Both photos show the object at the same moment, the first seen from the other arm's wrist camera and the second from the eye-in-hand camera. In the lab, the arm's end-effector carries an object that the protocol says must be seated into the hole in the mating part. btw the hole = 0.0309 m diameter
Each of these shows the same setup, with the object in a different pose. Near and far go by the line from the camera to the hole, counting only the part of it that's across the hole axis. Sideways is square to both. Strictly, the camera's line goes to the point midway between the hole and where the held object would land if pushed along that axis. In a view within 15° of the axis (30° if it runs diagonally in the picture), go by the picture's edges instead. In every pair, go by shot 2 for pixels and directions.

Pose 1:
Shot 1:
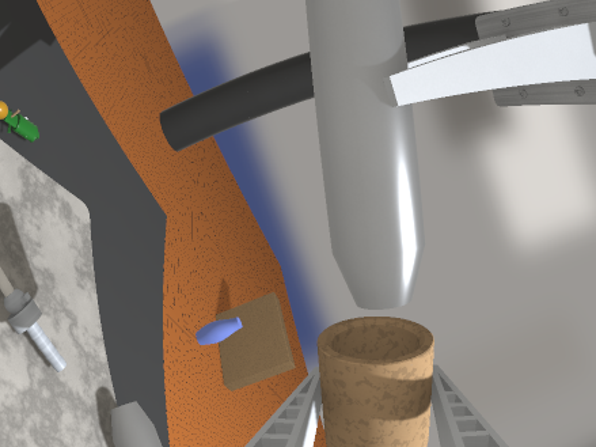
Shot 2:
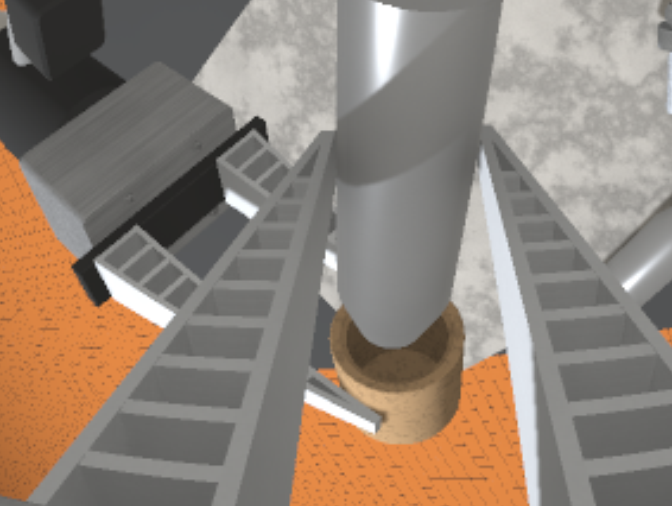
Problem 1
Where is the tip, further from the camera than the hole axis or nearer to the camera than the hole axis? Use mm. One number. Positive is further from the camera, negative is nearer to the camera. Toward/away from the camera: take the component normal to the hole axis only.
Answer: -3
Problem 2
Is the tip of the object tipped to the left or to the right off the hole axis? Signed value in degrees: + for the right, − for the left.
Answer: -5.6
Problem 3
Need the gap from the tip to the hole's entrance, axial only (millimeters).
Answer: 13

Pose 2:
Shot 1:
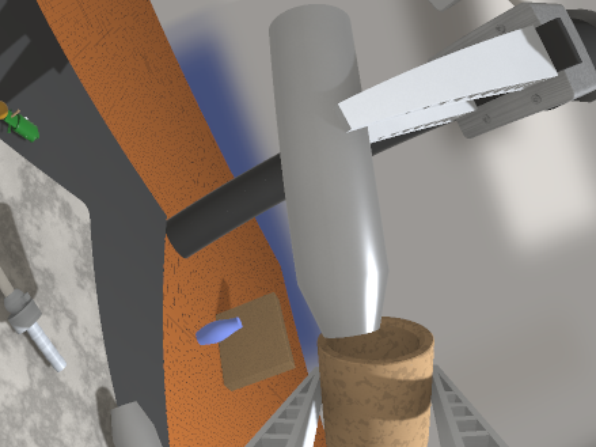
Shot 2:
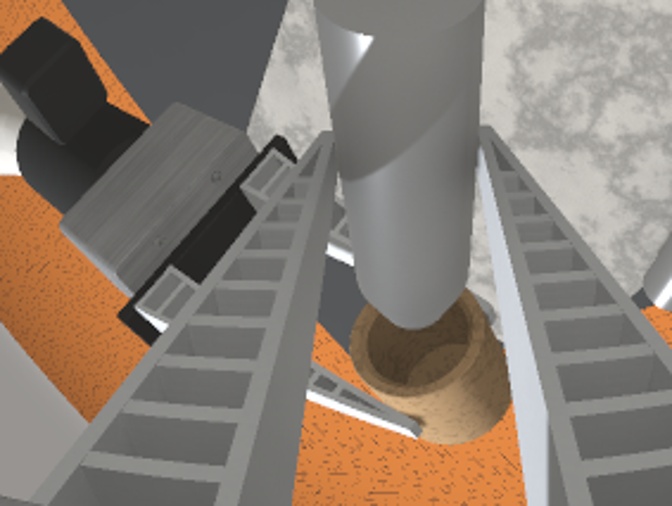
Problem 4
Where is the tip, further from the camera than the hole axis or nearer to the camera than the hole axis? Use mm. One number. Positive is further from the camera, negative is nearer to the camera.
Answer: 8
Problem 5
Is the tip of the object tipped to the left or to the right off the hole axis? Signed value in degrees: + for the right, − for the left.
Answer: -13.5
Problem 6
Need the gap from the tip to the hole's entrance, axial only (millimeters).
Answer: 4

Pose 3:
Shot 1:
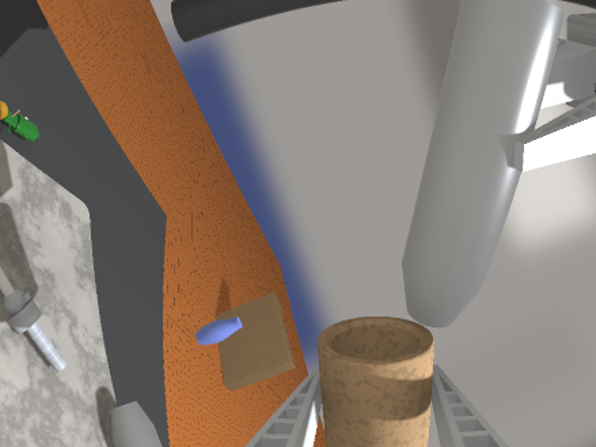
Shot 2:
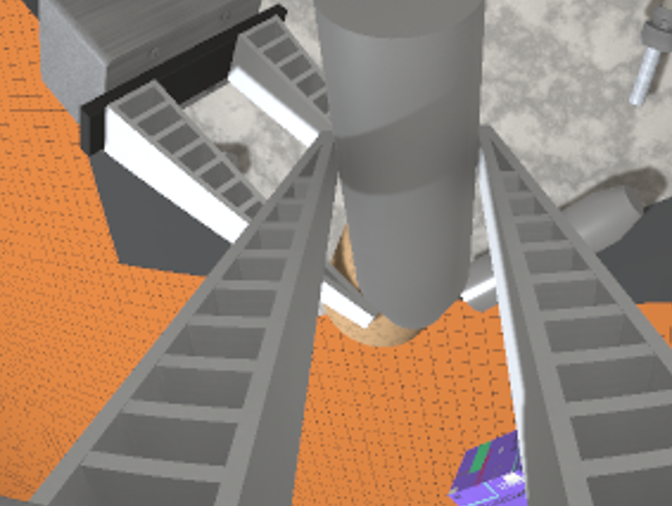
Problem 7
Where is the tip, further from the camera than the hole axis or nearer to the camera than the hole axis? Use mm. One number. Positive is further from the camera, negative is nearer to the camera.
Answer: -24
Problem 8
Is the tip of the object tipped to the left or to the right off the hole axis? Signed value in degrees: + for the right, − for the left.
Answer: 15.9
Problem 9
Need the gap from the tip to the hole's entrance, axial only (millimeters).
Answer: 3

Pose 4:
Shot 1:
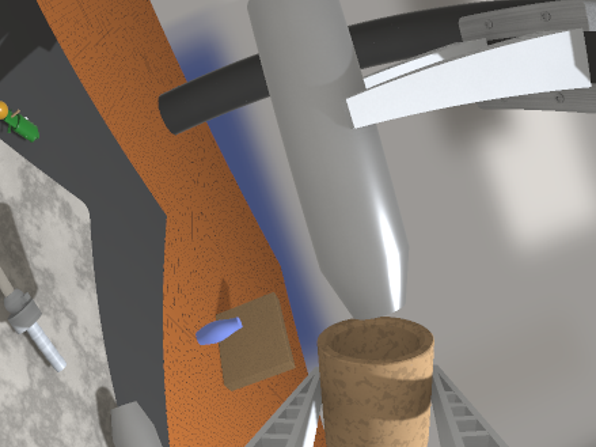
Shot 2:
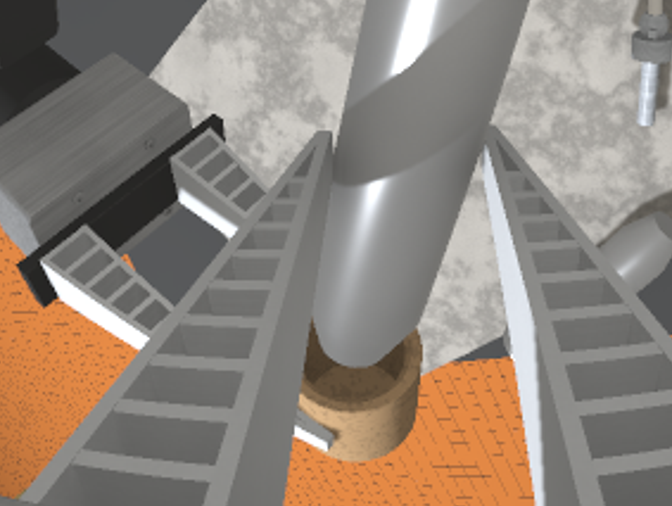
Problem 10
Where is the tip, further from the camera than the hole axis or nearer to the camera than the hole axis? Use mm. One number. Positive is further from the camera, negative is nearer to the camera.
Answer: -2
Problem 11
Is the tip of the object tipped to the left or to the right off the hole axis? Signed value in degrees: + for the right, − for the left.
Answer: -11.9
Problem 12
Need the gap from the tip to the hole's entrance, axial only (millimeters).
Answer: 10
